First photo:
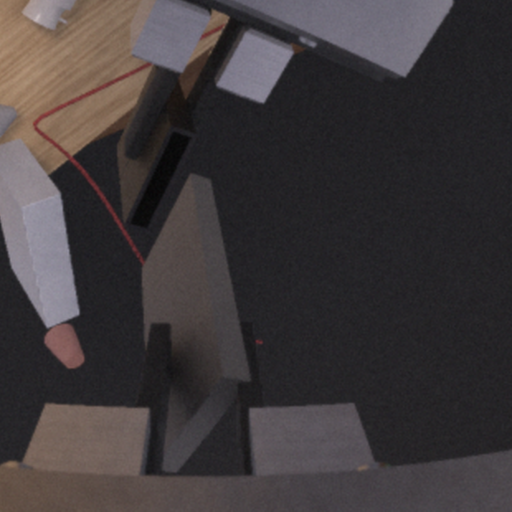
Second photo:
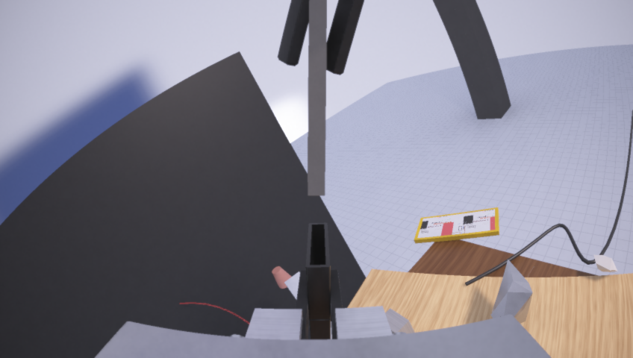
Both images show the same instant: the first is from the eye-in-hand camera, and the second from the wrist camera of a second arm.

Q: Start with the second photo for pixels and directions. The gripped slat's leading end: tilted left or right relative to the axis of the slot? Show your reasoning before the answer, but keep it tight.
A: Leading end at (315, 183)
50 mm back along its center line: (317, 23)
If it were straight, that would be at (311, 20)
The difference has a component of 5.5 px right
At about 3.36 px/mm, that's 5.5 / 3.36 = 1.6 mm
Its tail end leans asin(1.6 / 50) = 2° that way, so its leading end points left
Answer: Left
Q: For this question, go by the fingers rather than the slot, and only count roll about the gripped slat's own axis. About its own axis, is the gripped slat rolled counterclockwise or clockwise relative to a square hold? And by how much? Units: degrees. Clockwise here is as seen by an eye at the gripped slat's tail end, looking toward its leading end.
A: 25° clockwise
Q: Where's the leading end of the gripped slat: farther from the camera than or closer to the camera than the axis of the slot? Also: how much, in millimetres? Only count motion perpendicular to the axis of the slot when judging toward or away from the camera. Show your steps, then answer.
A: The second photo: leading end at (315, 183), slot at (318, 242)
The first photo: leading end at (174, 225), slot at (159, 182)
Let g be the gap along the axis, d the offset away from the second photo's camera, and s the offset to the right in the second photo
s ≈ -0.1 mm
In the second photo it looks 18.3 mm out along the axis: 0.87 g + 0.49 d = 18.3
In the first photo it looks 1.3 mm across the axis (right is positive): -0.52 d - 0.85 s = 1.3
Solving: g = 22.4 mm, d = -2.3 mm
Answer: 2.3 mm closer
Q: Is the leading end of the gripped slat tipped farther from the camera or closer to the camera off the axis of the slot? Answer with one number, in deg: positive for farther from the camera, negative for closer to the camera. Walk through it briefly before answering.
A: If it were straight, the gripped slat would be seen about 72° from end-on
It's seen about 76° from end-on
Its tail end leans 76 - 72 = 4° farther from the camera, so its leading end points closer to the camera
Answer: -4
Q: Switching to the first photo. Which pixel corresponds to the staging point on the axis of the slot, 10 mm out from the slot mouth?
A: (163, 203)
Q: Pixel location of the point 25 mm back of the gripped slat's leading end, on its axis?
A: (183, 306)
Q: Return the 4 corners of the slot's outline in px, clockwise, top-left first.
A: (173, 131), (191, 137), (146, 228), (129, 223)
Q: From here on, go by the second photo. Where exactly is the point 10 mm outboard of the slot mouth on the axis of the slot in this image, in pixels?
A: (317, 216)
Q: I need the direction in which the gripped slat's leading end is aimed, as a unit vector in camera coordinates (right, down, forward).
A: [-0.01, 0.97, 0.25]
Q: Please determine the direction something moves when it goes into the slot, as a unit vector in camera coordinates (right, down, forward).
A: [0.02, 0.95, 0.31]
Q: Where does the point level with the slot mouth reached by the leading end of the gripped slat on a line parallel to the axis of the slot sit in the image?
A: (317, 245)
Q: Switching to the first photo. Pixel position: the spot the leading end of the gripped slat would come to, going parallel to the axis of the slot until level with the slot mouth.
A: (163, 174)
